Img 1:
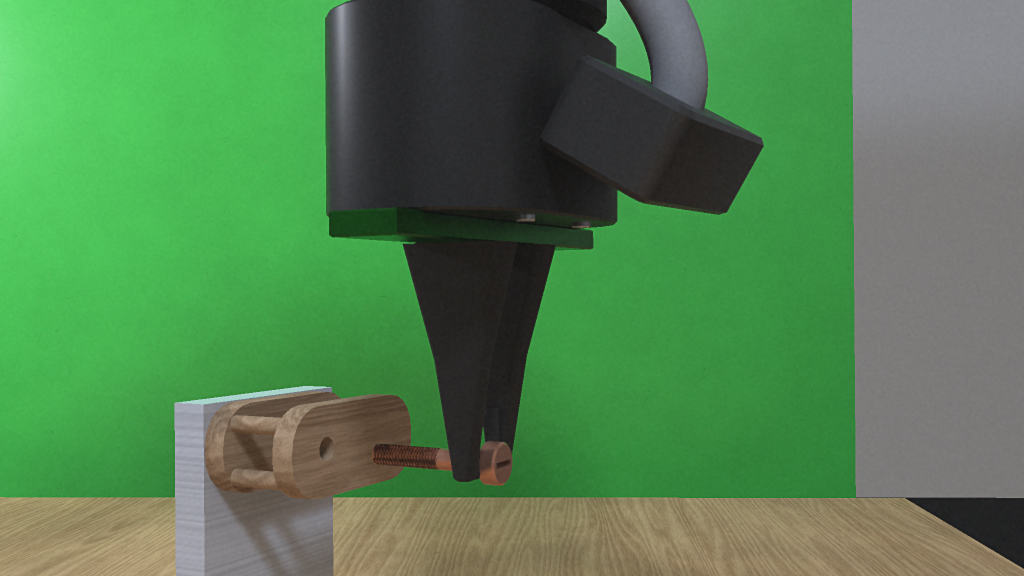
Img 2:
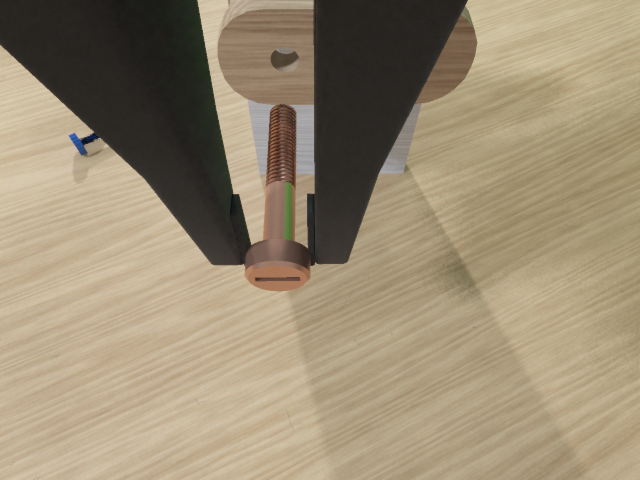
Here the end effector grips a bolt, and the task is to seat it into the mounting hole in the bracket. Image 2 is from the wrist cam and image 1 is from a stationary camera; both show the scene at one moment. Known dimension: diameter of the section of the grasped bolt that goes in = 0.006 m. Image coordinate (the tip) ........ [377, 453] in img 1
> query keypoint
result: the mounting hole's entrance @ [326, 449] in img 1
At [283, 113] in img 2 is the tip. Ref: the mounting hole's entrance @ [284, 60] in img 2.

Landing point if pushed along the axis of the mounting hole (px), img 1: [326, 450]
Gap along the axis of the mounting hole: 17.3 mm
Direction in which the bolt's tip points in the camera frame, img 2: [-0.02, -0.86, 0.51]
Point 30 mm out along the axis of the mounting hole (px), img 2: [281, 157]
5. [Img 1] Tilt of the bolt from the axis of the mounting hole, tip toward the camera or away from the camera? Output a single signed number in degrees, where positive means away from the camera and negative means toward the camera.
0
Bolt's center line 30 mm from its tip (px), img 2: [279, 231]
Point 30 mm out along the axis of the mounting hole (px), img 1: [415, 455]
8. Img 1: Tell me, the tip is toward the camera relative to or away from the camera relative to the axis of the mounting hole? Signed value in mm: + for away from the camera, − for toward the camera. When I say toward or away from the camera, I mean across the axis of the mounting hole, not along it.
0.1
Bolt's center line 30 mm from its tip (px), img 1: [471, 461]
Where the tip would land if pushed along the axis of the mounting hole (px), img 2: [285, 61]
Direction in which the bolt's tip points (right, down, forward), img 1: [-0.89, 0.00, 0.46]
